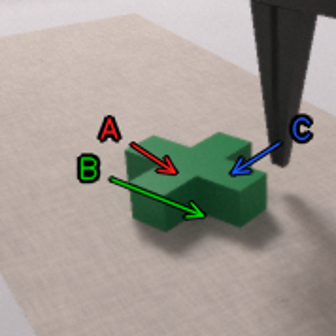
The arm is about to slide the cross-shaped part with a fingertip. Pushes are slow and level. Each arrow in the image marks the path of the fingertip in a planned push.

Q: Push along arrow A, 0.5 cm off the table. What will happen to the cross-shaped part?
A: It slides along with almost no turn.
